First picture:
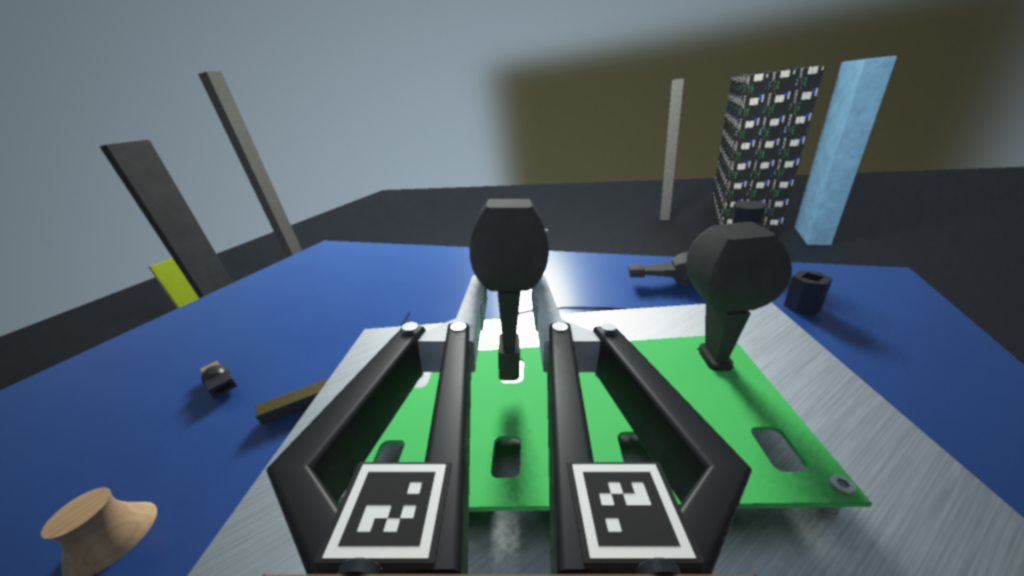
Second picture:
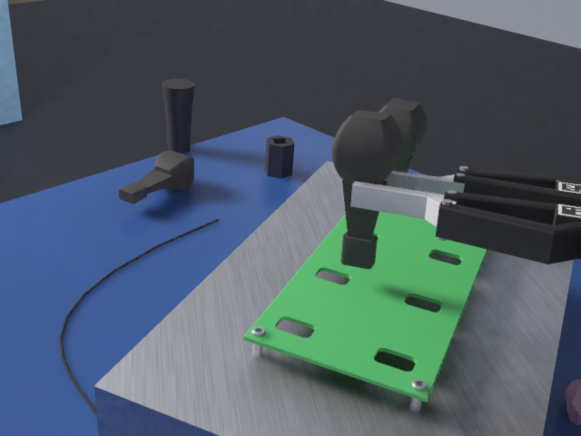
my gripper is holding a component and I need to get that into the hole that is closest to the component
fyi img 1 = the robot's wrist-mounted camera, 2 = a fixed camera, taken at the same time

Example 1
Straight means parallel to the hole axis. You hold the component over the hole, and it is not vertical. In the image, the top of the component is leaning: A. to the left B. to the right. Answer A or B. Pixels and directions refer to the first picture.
B
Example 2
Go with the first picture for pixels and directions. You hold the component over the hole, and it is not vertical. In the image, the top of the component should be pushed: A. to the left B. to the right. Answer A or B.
A
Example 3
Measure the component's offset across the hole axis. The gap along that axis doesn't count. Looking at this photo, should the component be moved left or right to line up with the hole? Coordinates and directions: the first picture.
It should be moved right.
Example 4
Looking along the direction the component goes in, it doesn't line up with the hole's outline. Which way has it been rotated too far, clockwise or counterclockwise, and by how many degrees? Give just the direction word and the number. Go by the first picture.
counterclockwise 3.5
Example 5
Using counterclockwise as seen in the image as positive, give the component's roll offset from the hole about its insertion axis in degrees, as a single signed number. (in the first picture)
3.5
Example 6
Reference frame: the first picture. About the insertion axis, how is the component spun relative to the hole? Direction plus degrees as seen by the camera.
CCW 3.5°
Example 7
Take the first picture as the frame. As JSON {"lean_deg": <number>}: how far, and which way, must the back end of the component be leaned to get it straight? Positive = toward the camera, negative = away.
{"lean_deg": 3.1}
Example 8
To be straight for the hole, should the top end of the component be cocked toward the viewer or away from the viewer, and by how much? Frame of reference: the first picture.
Toward the viewer, 3.1°
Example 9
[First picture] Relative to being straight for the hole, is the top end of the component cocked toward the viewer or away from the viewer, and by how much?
Away from the viewer, 3.1°
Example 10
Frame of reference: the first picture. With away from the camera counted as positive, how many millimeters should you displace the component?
13 mm
